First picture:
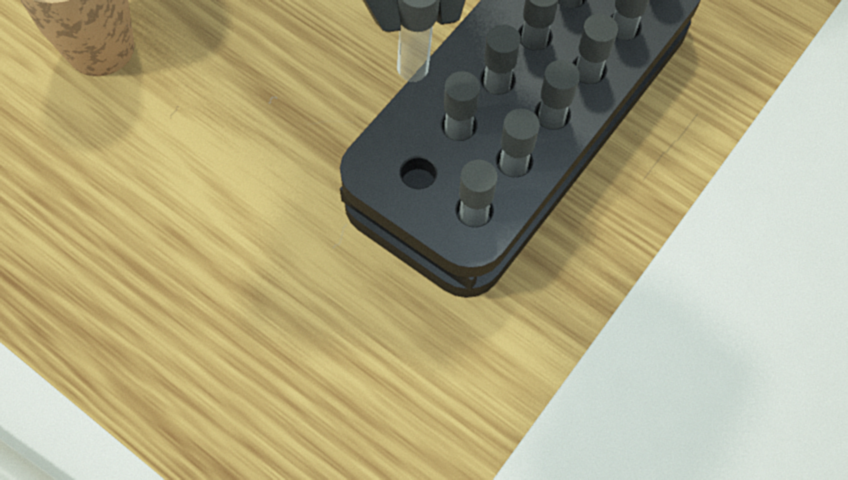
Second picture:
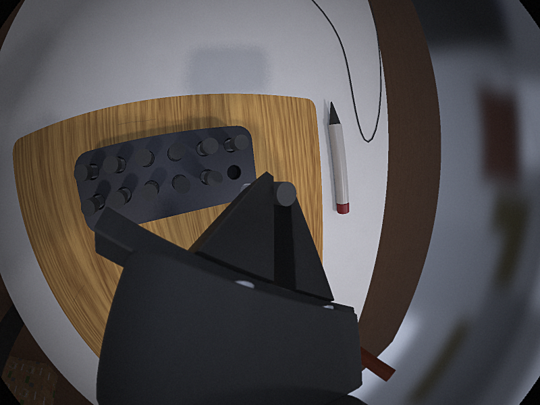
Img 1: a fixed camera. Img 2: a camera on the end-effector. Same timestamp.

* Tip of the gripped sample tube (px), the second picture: [246, 190]
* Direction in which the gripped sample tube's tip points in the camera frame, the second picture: [-0.53, -0.08, 0.85]
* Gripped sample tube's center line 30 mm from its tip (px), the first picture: [417, 6]
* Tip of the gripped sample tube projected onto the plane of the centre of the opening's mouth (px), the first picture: [412, 140]
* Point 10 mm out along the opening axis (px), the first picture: [418, 155]
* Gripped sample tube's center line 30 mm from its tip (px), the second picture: [276, 193]
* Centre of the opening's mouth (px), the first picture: [418, 172]
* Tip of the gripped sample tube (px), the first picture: [412, 69]
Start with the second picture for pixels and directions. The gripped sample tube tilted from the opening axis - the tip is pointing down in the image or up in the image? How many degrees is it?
Down, 5°
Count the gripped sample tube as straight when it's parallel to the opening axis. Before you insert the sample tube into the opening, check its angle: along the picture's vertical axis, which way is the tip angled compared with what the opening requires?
Down
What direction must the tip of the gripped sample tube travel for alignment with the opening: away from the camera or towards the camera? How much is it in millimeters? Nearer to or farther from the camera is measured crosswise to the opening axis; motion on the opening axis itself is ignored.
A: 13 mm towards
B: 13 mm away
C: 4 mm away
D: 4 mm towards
C
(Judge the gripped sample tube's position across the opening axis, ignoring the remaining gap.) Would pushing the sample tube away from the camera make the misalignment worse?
No
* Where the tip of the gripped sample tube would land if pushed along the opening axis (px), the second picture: [226, 184]
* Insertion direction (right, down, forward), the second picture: [-0.50, -0.17, 0.85]
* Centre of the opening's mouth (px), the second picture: [234, 172]
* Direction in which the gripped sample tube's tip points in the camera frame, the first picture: [-0.05, 0.33, 0.94]
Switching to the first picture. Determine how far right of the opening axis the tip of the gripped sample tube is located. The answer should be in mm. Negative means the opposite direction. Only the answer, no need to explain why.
-2
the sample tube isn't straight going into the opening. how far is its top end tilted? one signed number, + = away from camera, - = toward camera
-5°
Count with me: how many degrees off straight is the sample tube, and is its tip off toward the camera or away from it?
5 degrees, away from the camera.
